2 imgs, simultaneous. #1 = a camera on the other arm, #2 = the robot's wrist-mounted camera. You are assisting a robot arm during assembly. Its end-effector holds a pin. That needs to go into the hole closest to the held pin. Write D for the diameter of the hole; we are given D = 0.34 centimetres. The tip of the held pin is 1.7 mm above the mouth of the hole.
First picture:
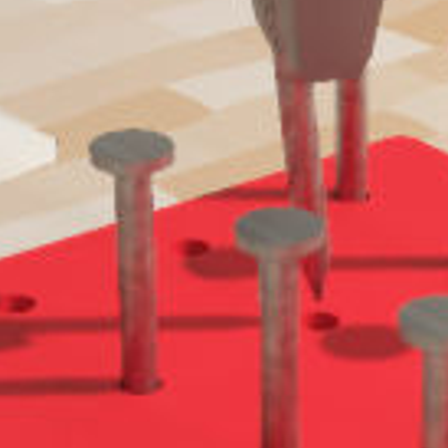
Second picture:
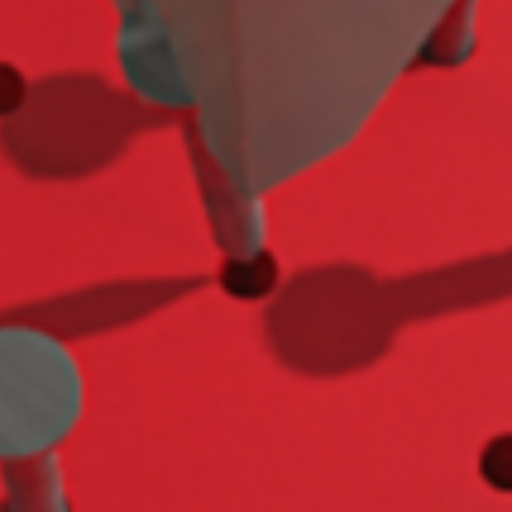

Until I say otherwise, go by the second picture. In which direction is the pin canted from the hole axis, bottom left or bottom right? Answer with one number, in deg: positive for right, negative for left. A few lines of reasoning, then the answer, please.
Bottom at (246, 258)
10 mm back along its center line: (228, 193)
If it were straight, that would be at (247, 184)
The difference has a component of 18.7 px left
At about 20.17 px/mm, that's 18.7 / 20.17 = 0.9 mm
Its tail end leans asin(0.9 / 10) = 5° that way, so its bottom points right
Answer: 5
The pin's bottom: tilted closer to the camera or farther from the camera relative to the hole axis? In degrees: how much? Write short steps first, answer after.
If it were straight, the pin would be seen about 22° from end-on
It's seen about 20° from end-on
Its tail end leans 22 - 20 = 2° closer to the camera, so its bottom points farther from the camera
Answer: Farther, 2°
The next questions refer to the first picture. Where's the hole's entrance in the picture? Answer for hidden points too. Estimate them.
(319, 321)
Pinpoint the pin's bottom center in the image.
(318, 301)
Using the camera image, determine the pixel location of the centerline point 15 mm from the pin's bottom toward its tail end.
(299, 127)
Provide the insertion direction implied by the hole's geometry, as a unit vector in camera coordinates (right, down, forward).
[-0.02, 0.86, 0.51]
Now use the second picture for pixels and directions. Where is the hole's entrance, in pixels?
(247, 271)
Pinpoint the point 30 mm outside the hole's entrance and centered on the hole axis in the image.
(250, 23)
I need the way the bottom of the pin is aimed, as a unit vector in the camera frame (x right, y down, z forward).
[0.09, 0.28, 0.95]
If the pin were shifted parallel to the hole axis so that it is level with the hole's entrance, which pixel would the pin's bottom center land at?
(246, 270)
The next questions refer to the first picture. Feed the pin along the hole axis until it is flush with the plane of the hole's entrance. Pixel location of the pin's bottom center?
(318, 320)
